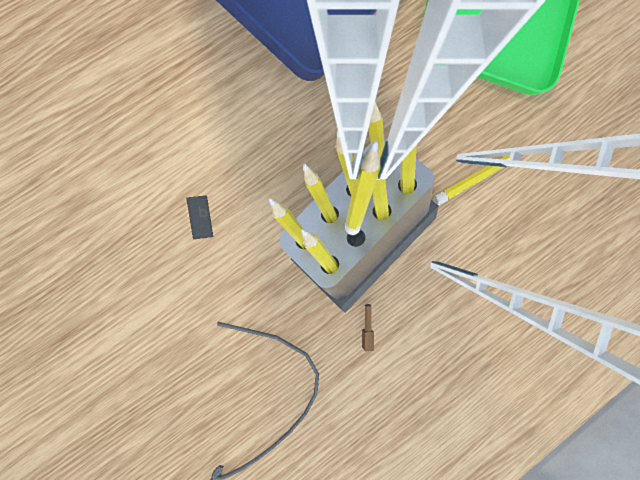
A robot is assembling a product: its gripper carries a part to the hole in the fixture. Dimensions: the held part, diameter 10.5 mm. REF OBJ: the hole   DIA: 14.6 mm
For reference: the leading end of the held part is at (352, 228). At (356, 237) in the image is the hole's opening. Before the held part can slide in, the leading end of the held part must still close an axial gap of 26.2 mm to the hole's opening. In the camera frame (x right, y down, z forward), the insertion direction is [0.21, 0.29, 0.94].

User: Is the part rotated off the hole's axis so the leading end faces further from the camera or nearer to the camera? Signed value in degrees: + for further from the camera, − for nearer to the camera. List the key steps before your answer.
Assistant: Leading end at (352, 228)
50 mm back along its center line: (359, 201)
If it were straight, that would be at (341, 200)
The difference has a component of 7.5 px nearer to the camera
At about 1.6 px/mm, that's 7.5 / 1.6 = 4.7 mm
Its tail end leans asin(4.7 / 50) = 5° that way, so its leading end points further from the camera
Final answer: 5

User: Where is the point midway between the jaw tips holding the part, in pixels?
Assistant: (367, 173)

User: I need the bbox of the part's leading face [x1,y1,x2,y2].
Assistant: [346, 222, 358, 233]

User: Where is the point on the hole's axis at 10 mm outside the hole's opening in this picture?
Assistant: (354, 233)

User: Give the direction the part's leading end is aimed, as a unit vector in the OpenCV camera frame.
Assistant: [0.00, 0.27, 0.96]

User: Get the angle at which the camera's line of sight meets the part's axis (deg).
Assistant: 18

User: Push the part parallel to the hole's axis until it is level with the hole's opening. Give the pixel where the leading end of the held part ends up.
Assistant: (356, 238)
